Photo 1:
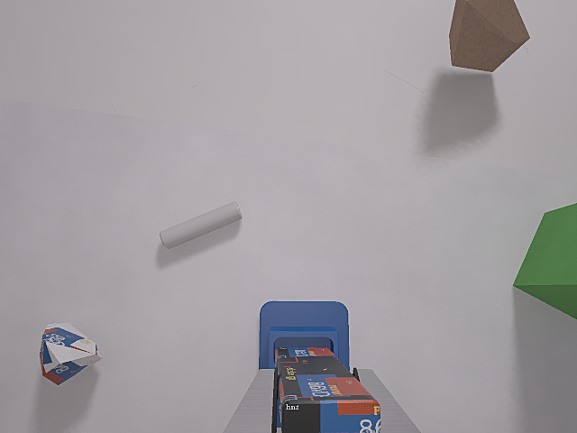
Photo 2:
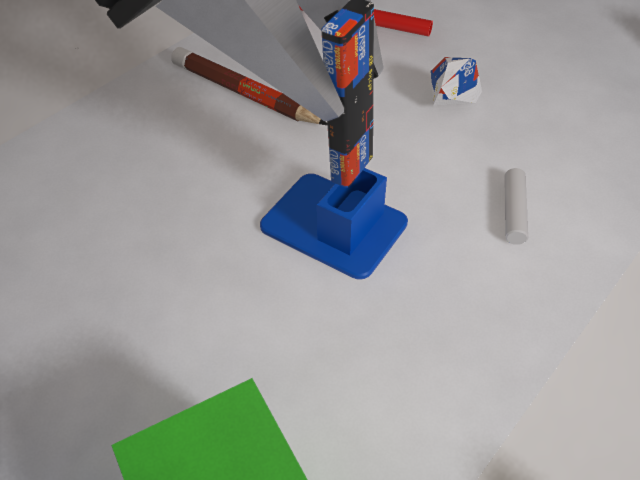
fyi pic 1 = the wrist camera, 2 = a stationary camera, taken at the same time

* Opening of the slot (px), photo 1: (303, 352)
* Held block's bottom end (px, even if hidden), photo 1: (302, 358)
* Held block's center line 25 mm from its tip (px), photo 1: (309, 373)
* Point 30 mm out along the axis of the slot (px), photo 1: (306, 365)
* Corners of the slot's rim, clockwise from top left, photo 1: (273, 336), (333, 337), (333, 367), (273, 367)
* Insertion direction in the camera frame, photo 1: [0.00, 0.18, 0.98]
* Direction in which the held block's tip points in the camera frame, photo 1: [-0.06, 0.16, 0.99]
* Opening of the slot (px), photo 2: (352, 190)
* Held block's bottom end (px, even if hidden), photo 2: (352, 168)
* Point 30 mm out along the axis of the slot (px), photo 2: (354, 136)
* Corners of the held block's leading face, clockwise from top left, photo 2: (357, 150), (372, 156), (347, 188), (331, 181)
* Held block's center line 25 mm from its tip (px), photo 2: (351, 123)
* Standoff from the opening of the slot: 11.5 mm
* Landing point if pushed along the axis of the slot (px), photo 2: (351, 188)
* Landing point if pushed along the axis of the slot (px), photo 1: (301, 354)
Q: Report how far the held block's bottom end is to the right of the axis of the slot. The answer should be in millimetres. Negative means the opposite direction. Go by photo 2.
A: -0.4
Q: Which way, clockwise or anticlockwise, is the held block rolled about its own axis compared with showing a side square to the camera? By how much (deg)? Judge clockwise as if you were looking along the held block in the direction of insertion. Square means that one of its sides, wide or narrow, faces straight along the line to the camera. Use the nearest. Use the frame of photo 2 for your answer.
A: 31.9° clockwise
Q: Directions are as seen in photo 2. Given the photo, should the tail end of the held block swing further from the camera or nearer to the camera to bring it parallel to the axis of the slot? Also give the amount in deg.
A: 2.2° further
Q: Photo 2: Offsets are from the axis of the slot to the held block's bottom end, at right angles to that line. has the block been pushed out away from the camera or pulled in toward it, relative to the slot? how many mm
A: pushed out away from the camera, 1.2 mm
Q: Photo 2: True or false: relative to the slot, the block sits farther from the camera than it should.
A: True
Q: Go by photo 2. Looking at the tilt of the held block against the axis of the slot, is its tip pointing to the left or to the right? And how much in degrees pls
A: 2.6° right
